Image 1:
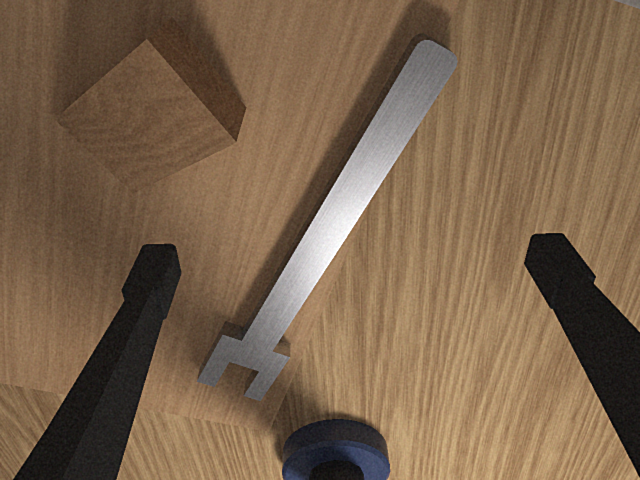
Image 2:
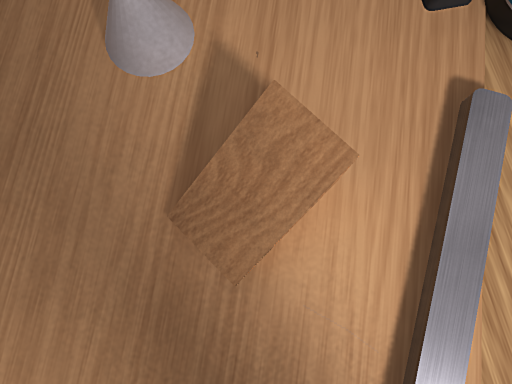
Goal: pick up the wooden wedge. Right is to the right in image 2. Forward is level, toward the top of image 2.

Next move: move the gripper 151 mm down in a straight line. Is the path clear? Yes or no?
No
